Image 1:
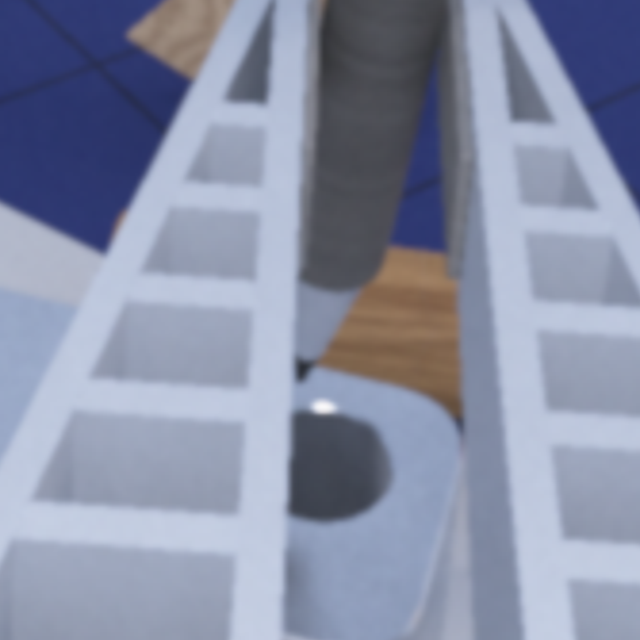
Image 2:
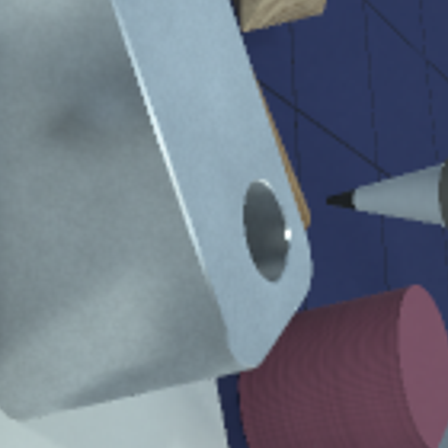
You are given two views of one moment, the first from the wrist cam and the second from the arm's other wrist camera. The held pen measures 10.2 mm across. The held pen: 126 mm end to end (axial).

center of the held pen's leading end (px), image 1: (300, 378)
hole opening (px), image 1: (319, 461)
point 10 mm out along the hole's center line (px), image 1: (326, 382)
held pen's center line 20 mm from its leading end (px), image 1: (332, 238)
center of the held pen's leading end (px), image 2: (327, 200)
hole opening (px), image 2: (267, 230)
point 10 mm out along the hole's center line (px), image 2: (332, 214)
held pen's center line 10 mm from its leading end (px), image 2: (392, 197)
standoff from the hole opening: 1.03 cm
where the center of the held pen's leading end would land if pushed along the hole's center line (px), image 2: (260, 217)
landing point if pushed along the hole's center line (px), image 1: (294, 460)
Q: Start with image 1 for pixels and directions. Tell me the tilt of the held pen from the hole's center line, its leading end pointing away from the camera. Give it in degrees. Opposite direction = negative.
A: 9
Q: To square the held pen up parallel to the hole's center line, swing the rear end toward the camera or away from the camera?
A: away
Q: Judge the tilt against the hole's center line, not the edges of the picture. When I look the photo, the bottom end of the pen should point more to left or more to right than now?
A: right
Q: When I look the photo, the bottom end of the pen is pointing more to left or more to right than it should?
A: left
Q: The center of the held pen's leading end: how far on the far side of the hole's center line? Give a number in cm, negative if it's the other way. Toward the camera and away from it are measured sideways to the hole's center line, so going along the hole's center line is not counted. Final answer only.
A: -0.02
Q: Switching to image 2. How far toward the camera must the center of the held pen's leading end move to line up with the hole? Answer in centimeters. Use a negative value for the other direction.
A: -0.14
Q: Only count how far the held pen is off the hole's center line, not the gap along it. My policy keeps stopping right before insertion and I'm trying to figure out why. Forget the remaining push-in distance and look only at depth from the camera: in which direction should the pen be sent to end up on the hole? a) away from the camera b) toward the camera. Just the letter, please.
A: a
